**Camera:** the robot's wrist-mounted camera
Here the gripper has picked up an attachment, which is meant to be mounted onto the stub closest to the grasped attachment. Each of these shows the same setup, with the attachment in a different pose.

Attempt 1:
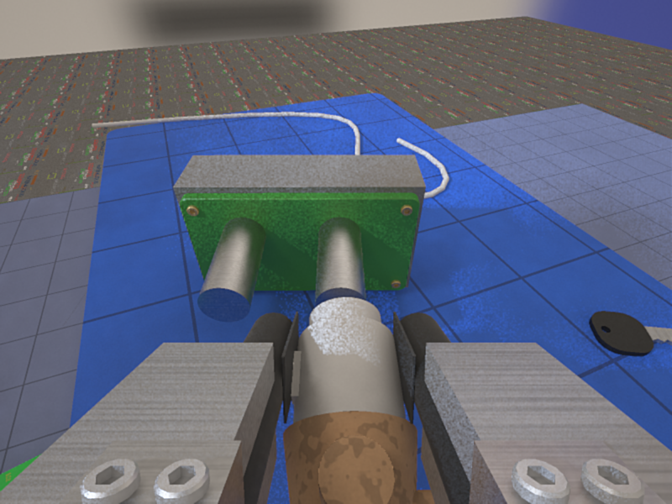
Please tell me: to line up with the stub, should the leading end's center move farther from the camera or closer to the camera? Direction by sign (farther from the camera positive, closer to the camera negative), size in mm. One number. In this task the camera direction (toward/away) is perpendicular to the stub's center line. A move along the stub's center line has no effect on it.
+5.7
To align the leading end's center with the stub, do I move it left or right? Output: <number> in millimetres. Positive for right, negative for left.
-1.4
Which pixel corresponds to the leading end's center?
(344, 319)
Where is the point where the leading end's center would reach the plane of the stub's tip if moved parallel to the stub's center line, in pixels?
(344, 294)
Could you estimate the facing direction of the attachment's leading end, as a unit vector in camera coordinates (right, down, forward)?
[-0.02, -0.69, 0.73]

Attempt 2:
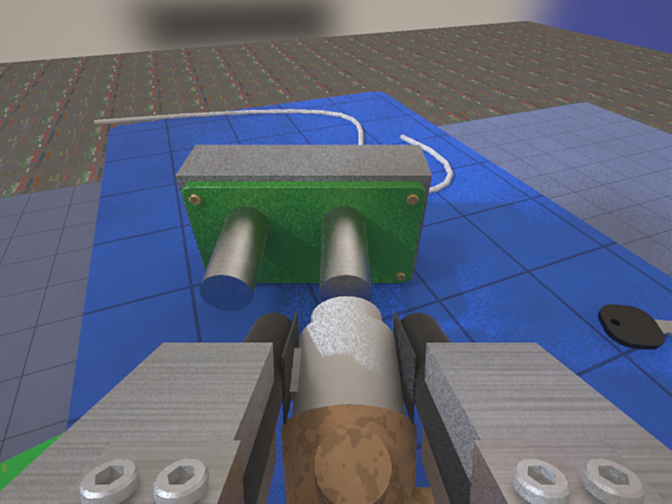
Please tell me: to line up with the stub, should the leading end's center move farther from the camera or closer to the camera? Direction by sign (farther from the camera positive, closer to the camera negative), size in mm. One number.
0.0
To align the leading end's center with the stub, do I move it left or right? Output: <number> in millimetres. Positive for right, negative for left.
0.0
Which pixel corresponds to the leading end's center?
(346, 320)
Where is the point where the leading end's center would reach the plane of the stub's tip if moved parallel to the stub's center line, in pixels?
(345, 293)
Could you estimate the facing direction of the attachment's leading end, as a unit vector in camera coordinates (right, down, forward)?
[0.00, -0.65, 0.76]

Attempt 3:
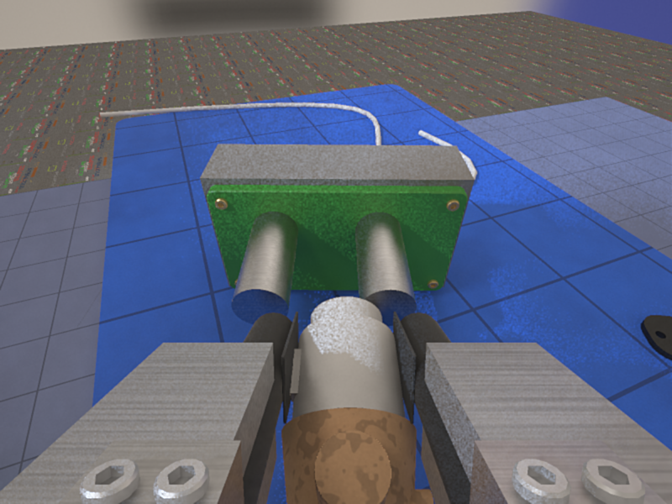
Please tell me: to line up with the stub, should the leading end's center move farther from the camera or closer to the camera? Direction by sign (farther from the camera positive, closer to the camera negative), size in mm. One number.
-1.2
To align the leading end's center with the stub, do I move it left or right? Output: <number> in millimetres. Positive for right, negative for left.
+14.0
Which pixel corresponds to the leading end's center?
(346, 319)
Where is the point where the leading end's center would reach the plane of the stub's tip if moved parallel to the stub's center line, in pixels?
(346, 313)
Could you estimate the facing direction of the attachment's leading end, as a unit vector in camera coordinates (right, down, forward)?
[0.00, -0.67, 0.74]

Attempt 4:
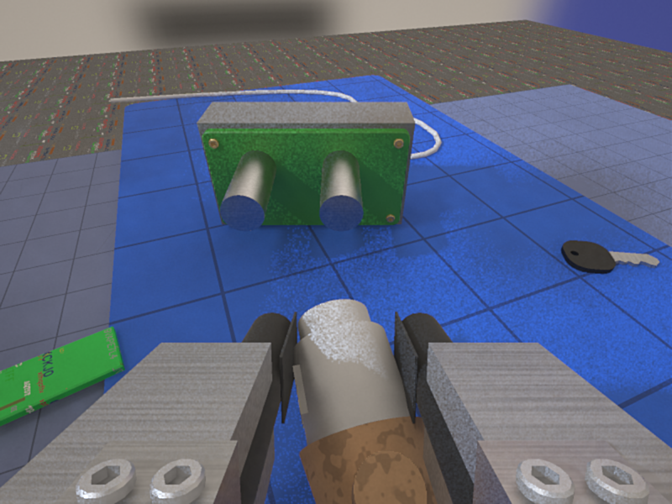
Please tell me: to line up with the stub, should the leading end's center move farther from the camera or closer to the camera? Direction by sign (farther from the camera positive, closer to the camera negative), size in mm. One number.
-5.1
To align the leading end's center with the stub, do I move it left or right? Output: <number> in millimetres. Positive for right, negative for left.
+3.2
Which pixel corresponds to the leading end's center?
(332, 319)
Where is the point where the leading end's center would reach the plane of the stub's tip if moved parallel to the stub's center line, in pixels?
(333, 223)
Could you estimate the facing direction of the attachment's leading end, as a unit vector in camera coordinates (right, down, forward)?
[-0.23, -0.76, 0.61]
